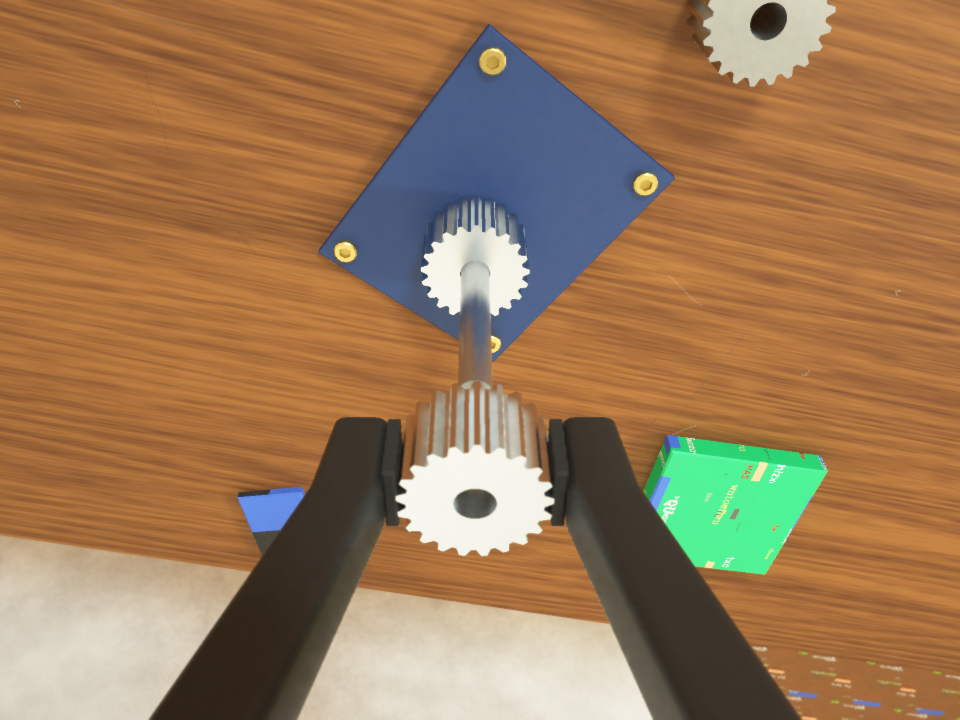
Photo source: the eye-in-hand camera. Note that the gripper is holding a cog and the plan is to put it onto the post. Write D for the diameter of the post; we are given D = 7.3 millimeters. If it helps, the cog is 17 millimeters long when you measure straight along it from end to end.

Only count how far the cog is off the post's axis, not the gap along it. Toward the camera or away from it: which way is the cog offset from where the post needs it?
Toward
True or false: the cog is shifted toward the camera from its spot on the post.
True
